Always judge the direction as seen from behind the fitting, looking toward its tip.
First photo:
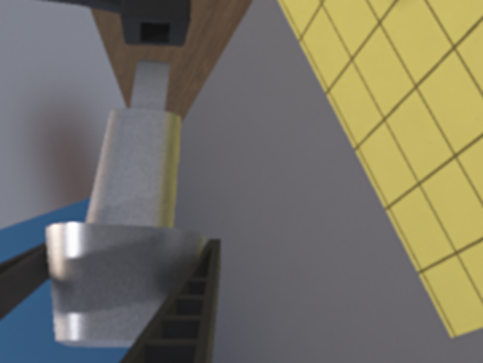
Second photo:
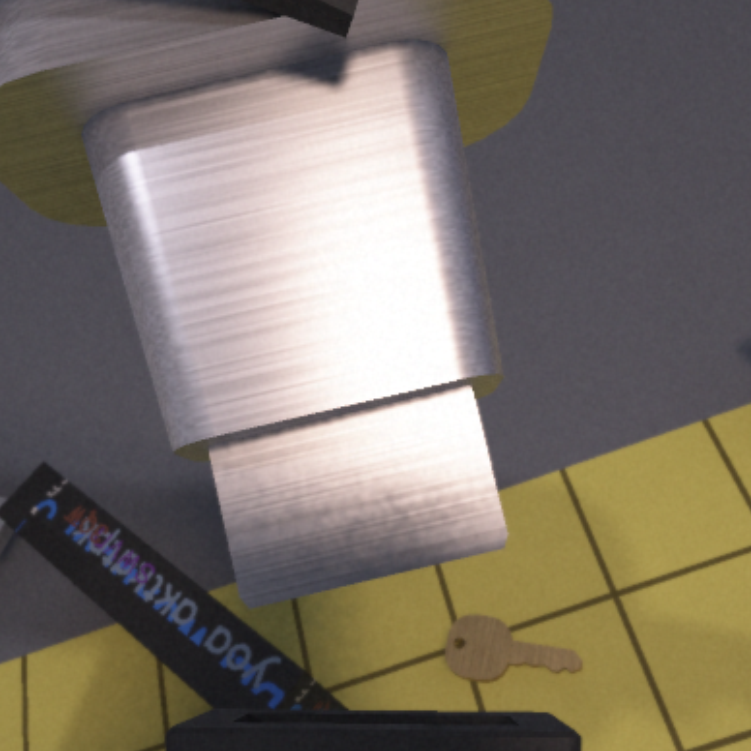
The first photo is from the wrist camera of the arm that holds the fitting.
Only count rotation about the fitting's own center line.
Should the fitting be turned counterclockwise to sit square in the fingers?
Yes
